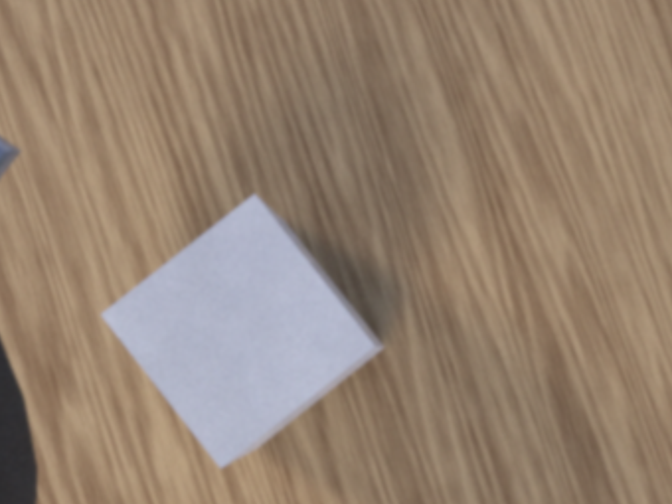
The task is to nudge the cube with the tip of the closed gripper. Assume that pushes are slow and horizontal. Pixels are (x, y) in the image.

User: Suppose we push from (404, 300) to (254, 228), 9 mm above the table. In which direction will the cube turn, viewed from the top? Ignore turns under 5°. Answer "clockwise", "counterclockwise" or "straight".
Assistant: counterclockwise
